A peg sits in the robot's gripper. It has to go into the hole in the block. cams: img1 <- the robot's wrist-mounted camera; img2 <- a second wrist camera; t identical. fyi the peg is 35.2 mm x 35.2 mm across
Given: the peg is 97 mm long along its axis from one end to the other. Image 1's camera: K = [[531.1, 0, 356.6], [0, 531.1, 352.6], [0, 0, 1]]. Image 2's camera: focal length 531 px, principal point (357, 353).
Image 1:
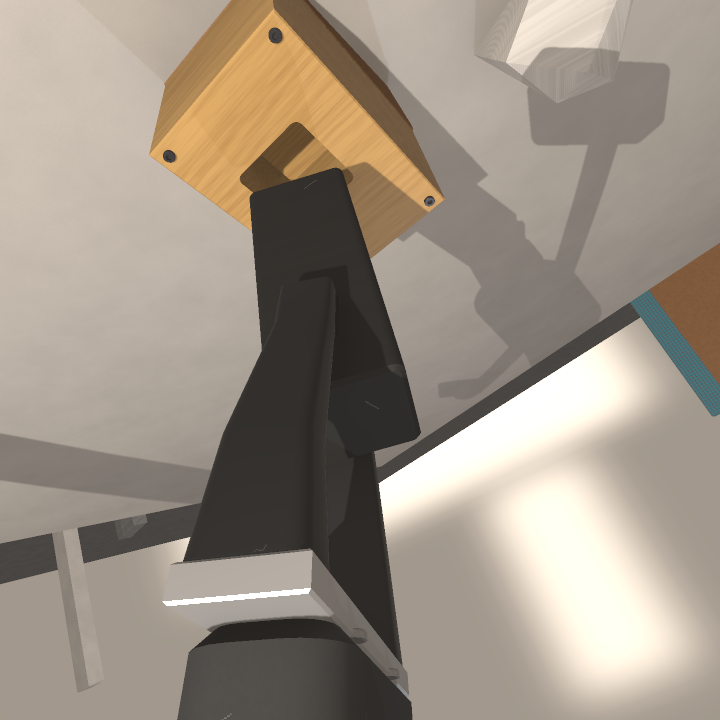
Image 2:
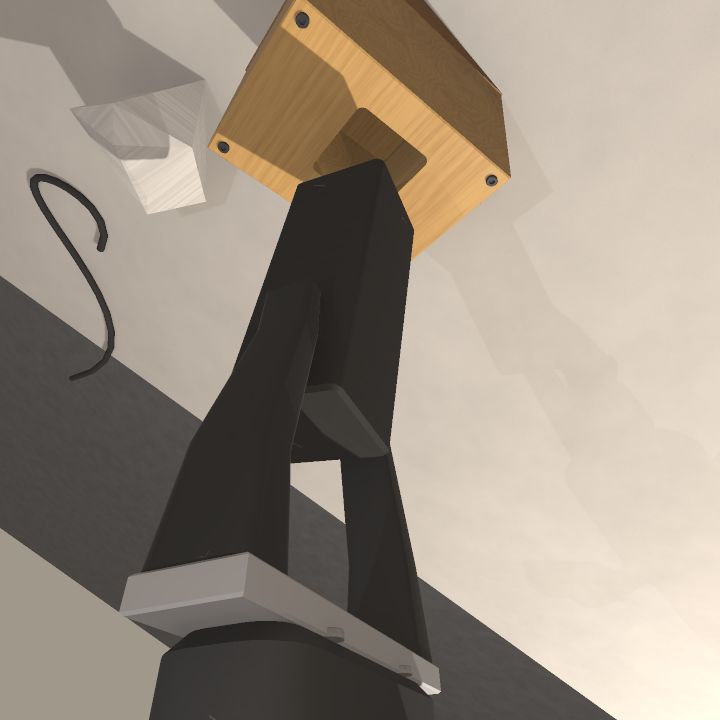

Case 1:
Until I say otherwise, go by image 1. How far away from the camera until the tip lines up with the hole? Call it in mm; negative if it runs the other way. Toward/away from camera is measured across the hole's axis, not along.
0
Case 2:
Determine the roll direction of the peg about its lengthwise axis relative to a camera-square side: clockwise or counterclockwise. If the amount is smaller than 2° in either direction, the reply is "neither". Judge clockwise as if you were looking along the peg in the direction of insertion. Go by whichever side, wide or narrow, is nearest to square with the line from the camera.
Counterclockwise
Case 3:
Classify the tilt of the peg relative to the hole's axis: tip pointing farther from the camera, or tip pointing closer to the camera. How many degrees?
0°
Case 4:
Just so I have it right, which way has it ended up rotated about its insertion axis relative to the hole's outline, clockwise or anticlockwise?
Clockwise
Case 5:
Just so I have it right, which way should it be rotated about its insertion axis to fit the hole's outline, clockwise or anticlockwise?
Anticlockwise
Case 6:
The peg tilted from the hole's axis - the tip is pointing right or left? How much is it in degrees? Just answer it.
2° left
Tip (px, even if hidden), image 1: (307, 218)
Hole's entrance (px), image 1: (297, 178)
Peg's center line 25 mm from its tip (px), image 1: (315, 258)
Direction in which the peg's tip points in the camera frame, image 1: [-0.18, -0.73, 0.66]
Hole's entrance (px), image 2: (369, 164)
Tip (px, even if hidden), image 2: (357, 208)
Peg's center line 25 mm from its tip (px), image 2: (347, 252)
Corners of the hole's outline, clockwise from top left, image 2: (361, 104), (430, 160), (375, 214), (310, 167)
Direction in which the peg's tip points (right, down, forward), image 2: [0.14, -0.78, 0.61]
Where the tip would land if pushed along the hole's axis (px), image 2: (364, 164)
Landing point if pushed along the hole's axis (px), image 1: (301, 178)
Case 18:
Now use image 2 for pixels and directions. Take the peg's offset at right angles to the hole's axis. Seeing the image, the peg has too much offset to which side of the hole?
The left
